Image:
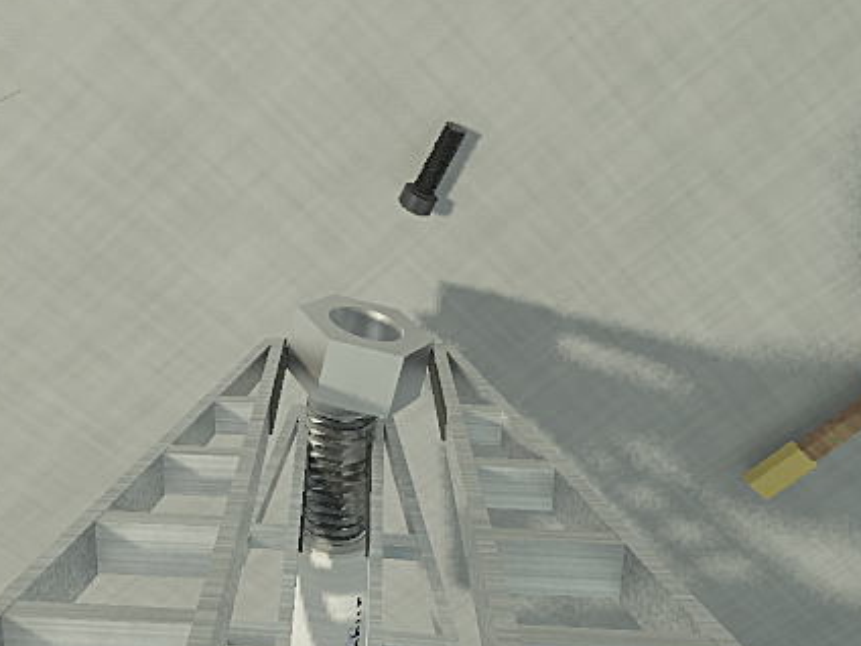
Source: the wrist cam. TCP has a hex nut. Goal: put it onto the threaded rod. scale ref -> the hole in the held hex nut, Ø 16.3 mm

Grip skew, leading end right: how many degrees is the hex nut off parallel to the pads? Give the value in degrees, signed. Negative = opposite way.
-12

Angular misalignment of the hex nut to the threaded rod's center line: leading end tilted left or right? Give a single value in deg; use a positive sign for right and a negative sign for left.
-10

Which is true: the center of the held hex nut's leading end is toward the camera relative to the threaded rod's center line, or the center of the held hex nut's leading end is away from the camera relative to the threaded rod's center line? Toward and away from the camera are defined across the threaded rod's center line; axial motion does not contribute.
Toward

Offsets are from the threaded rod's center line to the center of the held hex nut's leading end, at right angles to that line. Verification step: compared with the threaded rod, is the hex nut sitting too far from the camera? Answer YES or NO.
NO

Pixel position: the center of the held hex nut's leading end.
(351, 382)

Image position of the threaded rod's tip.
(342, 398)

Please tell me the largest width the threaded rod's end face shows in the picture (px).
66 px

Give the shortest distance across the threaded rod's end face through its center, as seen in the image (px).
31 px

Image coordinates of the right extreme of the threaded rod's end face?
(375, 400)

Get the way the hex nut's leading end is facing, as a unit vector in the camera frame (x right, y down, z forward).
[-0.23, 0.95, 0.20]

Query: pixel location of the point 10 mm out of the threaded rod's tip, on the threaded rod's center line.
(345, 355)

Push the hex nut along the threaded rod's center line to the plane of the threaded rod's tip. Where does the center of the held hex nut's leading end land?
(349, 407)
